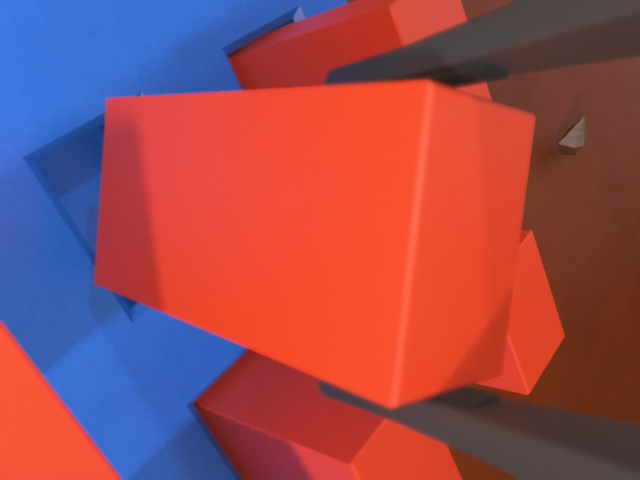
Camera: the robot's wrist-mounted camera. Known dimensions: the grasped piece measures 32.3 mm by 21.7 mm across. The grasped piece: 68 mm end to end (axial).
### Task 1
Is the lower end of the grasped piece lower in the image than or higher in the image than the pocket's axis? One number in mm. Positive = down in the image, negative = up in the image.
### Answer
-2.2

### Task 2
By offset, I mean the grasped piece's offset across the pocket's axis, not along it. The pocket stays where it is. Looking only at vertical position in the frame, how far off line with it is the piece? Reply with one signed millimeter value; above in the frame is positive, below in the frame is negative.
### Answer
+2.2 mm

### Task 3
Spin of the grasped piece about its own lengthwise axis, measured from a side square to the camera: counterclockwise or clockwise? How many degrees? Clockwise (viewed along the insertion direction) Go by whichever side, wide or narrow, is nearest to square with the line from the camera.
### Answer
5.3 deg counterclockwise

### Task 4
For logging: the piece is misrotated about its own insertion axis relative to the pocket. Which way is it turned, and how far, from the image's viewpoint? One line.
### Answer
clockwise 34.4 degrees

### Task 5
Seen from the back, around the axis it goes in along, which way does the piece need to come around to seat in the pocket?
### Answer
Counterclockwise

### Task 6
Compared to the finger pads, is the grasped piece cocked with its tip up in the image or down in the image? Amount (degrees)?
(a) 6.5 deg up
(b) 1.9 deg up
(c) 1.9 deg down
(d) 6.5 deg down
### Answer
a

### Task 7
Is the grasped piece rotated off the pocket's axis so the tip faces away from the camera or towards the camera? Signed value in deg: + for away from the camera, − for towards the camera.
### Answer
-1.2

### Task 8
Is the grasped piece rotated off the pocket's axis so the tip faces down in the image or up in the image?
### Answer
up

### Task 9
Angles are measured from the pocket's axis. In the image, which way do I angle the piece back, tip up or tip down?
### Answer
Tip down

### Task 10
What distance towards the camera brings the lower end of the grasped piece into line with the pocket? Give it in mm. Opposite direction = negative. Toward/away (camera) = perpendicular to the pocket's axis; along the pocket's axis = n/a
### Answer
-2.6
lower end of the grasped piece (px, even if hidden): [154, 195]
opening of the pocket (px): [137, 207]
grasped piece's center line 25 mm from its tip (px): [235, 208]
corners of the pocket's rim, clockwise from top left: [38, 161], [139, 104], [217, 244], [134, 309]
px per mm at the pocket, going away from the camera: 4.6
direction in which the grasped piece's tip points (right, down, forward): [-0.70, -0.14, 0.70]
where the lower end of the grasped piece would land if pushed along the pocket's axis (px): [124, 197]
